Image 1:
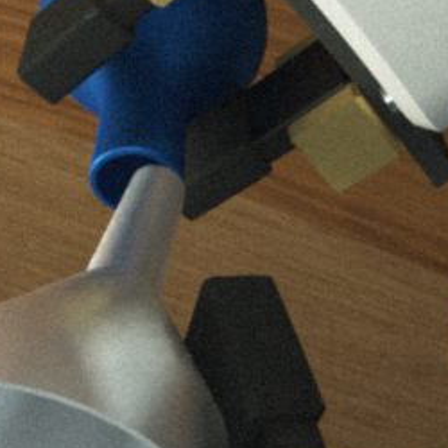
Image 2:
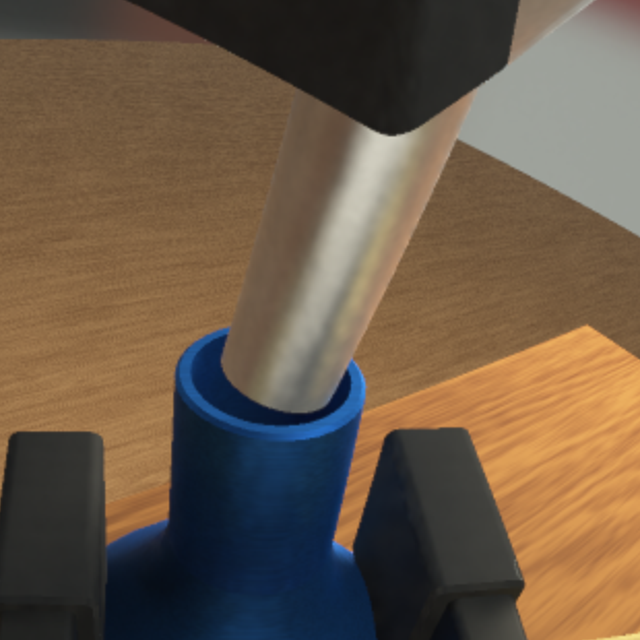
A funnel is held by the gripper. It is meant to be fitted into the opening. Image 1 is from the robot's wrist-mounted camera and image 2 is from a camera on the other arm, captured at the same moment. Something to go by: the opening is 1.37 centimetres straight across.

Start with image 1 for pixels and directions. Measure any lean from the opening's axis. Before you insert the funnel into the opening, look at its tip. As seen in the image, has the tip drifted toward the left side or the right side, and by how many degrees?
The right side, 8 degrees
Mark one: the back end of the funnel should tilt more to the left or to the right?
right
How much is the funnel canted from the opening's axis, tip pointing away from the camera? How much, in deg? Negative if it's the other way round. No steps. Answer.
9
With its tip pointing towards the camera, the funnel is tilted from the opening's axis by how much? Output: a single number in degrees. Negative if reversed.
-9
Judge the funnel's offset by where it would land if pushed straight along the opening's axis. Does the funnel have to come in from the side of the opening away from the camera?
No
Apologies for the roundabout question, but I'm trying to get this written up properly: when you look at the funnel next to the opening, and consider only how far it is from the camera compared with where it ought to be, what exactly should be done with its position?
Move it farther from the camera
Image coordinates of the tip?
(157, 188)
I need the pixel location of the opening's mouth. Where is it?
(135, 184)
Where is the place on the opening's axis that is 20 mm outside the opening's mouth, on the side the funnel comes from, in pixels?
(122, 276)
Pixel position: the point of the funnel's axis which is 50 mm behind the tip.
(65, 433)
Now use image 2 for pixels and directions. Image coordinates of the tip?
(277, 373)
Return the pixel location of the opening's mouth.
(271, 374)
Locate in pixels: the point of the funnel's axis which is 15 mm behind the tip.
(343, 202)
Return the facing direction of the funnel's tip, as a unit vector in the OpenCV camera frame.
[-0.21, 0.79, 0.57]
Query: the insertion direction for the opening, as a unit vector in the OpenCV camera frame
[0.00, 0.82, 0.57]
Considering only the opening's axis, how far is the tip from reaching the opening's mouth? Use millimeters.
3.7 mm
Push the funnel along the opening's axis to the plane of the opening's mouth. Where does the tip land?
(272, 411)
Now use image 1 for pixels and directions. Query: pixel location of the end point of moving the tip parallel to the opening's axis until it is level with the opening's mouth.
(159, 173)
